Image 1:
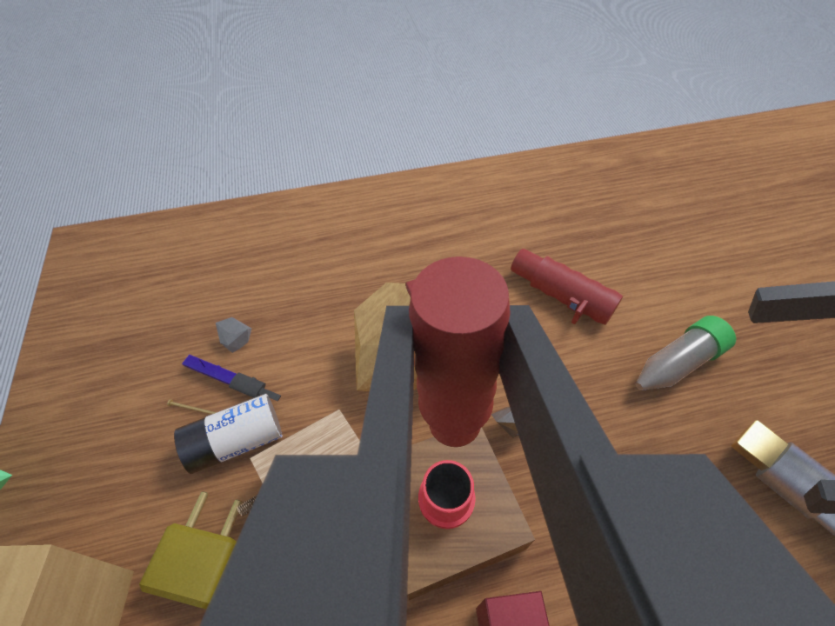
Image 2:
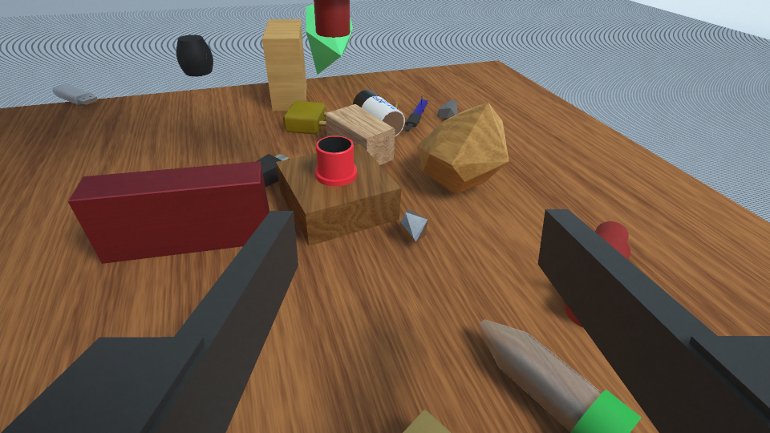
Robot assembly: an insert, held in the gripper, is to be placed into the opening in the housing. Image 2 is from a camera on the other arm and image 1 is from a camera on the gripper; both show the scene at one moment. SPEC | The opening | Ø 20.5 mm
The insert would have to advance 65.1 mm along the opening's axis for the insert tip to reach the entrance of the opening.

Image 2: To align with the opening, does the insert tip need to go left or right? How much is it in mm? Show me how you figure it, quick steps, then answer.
Tip at (333, 33), opening at (334, 144)
Gap along the axis ≈ 65.1 mm
Pushed straight in, it lands at (338, 144)
Its miss has a component of 3.5 px right
Scale that way ≈ 1.62 px/mm
Offset = 3.5 / 1.62 = 2.2 mm
=> left, 2.2 mm
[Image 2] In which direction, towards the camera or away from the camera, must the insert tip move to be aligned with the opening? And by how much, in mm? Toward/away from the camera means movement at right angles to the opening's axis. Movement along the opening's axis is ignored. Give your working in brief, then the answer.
Image 2: tip at (333, 33), opening at (334, 144)
Image 1: tip at (454, 422), opening at (448, 485)
Let g be the gap along the axis, d the offset away from image 2's camera, and s the offset to the right in image 2
s ≈ 2.2 mm
In image 2 it looks 57.2 mm out along the axis: 0.88 g + 0.48 d = 57.2
In image 1 it looks -0.6 mm across the axis (right is positive): -0.98 d - 0.18 s = -0.6
Solving: g = 64.9 mm, d = 0.2 mm
=> towards, 0.2 mm
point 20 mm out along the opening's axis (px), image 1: (450, 471)
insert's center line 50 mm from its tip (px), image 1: (457, 345)
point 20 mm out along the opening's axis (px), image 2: (333, 114)
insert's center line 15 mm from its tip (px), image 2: (331, 1)
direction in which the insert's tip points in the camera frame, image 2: [-0.03, 0.80, 0.59]
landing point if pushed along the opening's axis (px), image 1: (447, 480)
